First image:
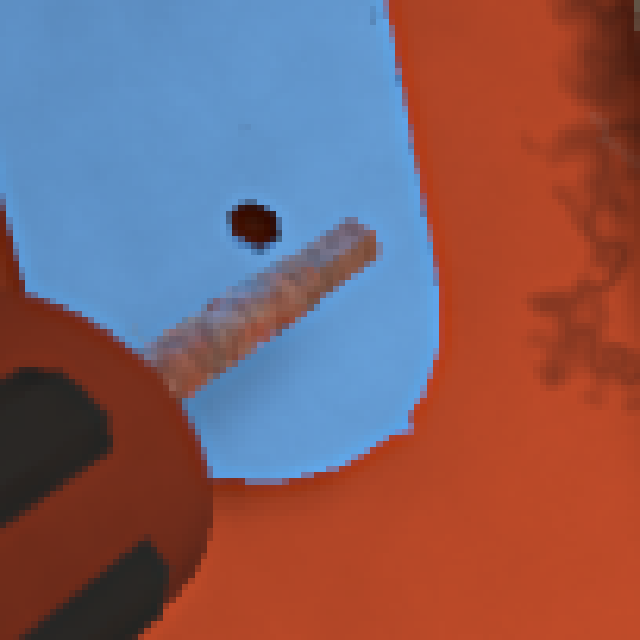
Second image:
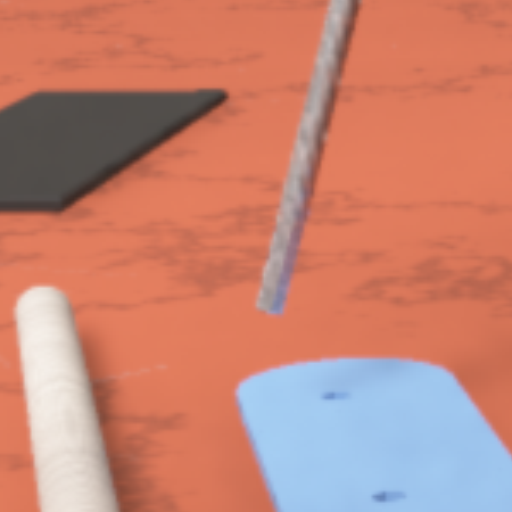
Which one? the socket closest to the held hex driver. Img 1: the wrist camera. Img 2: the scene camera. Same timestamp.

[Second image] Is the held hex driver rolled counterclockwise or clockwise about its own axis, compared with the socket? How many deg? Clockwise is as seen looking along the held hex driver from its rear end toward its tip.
Unclear from this view: somewhere between 4° clockwise and 25° counterclockwise. A closer look or another angle would help.
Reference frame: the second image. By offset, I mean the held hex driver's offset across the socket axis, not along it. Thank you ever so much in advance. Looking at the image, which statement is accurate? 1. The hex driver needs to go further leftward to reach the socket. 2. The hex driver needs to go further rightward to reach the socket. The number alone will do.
2
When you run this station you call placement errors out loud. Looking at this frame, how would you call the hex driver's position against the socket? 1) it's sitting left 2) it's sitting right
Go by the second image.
1
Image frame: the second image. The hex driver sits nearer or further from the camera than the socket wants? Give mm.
Nearer, 1.3 mm.
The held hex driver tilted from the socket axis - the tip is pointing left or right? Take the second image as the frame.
left
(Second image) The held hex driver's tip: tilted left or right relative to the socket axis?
left
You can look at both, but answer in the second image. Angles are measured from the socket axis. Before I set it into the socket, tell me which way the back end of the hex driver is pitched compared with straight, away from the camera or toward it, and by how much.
Away from the camera by 3°
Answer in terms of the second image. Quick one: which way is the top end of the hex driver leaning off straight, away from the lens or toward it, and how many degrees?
Away from the lens, 3°
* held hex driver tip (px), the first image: (356, 243)
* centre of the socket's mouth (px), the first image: (253, 227)
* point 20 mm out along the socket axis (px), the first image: (225, 298)
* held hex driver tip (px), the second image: (268, 311)
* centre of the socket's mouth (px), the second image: (335, 396)
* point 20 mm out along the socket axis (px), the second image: (325, 220)
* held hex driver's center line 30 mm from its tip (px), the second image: (334, 45)
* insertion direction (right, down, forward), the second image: [0.00, 0.97, 0.26]
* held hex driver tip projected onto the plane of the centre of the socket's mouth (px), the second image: (274, 403)
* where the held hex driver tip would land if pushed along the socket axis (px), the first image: (364, 209)
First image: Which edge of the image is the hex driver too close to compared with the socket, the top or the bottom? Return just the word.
top
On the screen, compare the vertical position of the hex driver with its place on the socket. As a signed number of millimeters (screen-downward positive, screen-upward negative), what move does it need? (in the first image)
+0.7 mm
